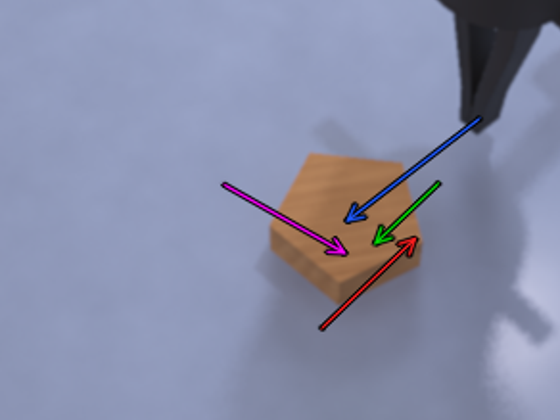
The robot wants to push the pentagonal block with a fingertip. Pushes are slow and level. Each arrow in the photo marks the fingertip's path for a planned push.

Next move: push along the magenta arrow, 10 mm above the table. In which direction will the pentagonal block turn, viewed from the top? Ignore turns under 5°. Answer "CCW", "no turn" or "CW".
CCW
